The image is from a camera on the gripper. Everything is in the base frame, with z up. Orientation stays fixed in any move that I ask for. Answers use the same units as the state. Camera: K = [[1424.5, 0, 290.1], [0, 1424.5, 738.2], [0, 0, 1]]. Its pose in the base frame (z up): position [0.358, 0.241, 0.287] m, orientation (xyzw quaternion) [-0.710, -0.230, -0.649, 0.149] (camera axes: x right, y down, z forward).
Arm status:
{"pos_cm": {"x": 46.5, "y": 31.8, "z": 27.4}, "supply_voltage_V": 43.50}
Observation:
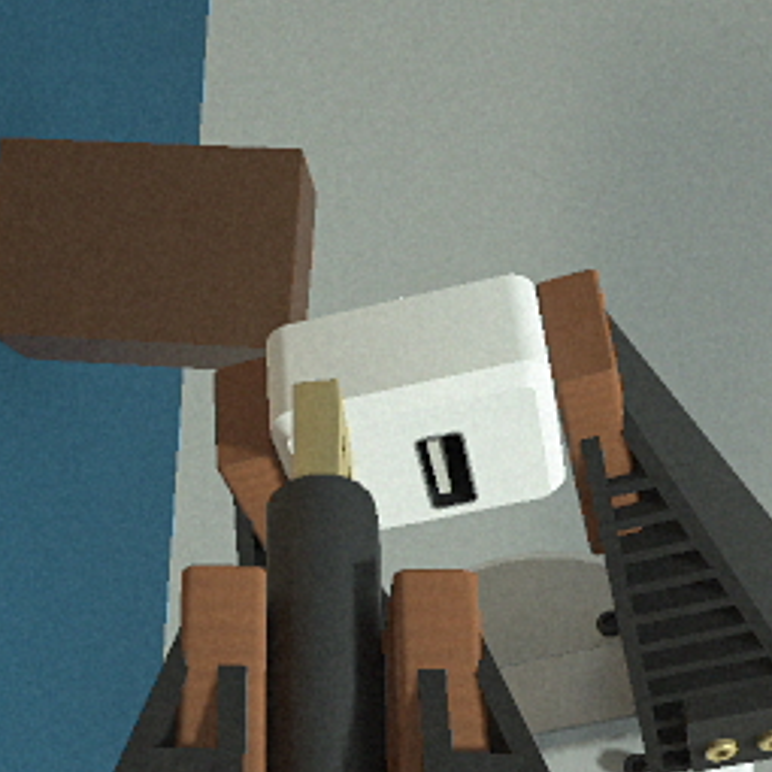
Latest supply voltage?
43.50 V
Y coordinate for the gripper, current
31.8 cm
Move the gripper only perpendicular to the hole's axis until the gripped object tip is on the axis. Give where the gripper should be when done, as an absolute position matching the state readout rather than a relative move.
{"x": 49.0, "y": 32.1, "z": 28.9}
